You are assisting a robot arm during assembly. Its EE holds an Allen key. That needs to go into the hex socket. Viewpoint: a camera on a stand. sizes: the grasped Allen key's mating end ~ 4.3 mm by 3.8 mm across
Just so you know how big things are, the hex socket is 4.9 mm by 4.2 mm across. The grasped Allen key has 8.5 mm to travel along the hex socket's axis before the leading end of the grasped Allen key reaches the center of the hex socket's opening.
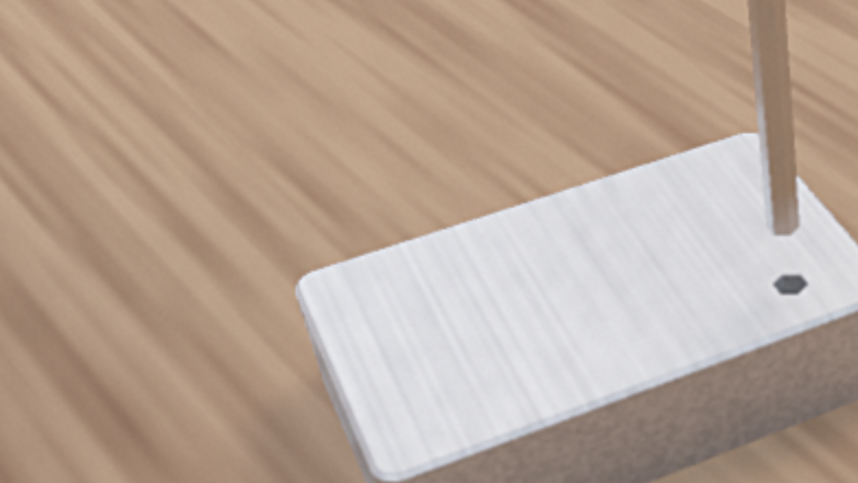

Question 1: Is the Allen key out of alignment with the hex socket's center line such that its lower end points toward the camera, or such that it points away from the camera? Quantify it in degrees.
0°

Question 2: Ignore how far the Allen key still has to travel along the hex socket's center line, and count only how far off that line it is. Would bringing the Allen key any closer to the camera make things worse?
No

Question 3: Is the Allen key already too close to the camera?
No

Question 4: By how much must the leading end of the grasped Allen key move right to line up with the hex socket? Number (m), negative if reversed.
0.000

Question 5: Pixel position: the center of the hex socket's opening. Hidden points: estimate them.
(790, 284)

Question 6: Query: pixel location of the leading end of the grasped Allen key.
(783, 228)

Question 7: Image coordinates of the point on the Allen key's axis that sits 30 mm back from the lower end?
(768, 26)

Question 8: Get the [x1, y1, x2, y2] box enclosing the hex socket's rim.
[772, 273, 808, 294]

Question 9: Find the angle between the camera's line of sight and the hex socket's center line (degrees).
50°

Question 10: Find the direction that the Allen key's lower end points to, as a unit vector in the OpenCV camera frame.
[0.03, 0.77, 0.64]

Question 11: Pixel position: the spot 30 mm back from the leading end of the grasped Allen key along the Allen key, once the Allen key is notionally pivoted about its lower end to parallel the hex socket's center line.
(768, 25)

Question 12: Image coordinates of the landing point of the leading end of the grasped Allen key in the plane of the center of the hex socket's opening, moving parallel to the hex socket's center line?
(787, 279)

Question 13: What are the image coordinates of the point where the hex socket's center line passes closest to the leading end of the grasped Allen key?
(787, 233)
